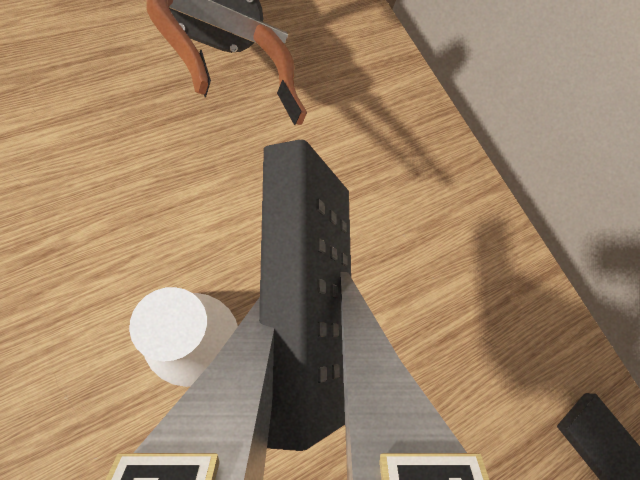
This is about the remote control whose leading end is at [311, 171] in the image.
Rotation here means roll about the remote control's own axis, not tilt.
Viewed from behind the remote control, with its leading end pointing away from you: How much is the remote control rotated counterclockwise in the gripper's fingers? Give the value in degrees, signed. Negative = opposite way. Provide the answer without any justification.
20
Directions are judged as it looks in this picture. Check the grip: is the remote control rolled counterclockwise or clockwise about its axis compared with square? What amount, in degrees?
20° counterclockwise
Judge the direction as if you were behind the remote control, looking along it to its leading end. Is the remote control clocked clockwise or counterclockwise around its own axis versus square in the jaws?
Counterclockwise
